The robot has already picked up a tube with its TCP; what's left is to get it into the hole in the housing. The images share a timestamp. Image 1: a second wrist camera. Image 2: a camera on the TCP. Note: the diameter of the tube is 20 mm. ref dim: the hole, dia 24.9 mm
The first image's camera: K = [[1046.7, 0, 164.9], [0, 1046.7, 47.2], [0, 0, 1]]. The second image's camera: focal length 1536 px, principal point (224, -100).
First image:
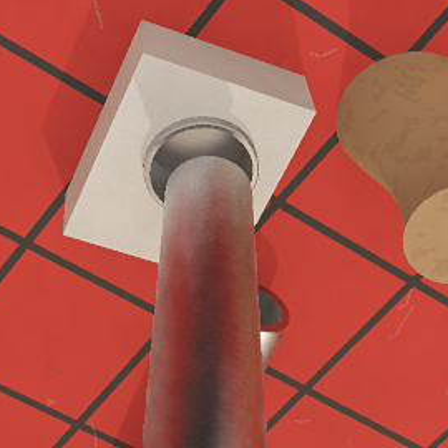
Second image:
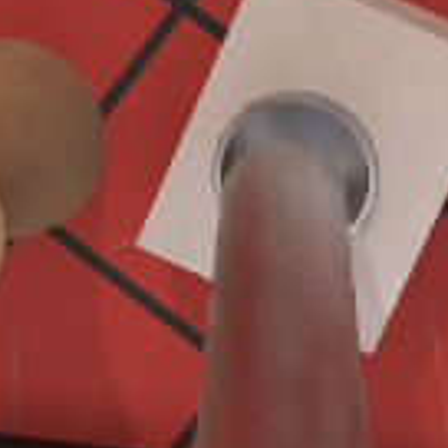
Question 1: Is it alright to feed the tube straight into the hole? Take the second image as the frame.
Not yet. Tilt the tube's back end 6 degrees to the left and 3 degrees toward the viewer, pivoting on its tip. Then slide it straight in.
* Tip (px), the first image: (208, 194)
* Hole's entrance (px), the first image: (201, 172)
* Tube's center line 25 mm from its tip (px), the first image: (207, 256)
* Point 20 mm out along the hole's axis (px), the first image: (207, 223)
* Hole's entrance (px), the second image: (294, 177)
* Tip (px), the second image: (283, 201)
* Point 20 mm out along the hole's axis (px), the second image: (283, 217)
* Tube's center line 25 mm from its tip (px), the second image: (282, 271)
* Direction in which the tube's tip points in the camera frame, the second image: [0.04, -0.21, 0.98]
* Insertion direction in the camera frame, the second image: [0.13, -0.13, 0.98]
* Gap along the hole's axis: 10.1 mm
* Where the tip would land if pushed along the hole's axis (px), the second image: (288, 181)
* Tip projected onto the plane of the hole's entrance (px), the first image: (205, 170)
